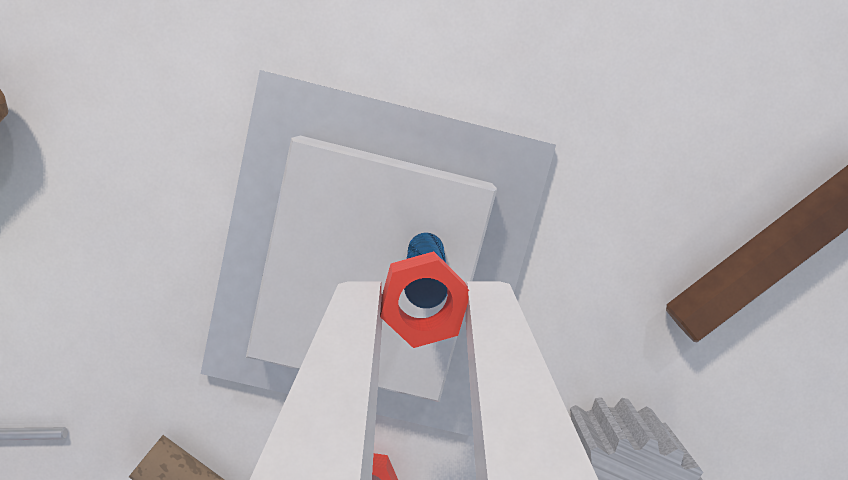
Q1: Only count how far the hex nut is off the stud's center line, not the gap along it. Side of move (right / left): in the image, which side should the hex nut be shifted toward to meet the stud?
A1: Right
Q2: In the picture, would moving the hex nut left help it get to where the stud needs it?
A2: No
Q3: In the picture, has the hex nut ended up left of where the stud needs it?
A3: Yes
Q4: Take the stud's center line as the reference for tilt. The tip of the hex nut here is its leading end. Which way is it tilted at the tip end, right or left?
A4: left
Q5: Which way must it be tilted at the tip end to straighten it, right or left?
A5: right
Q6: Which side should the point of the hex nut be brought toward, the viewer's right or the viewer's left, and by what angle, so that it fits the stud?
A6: The viewer's right, 5°
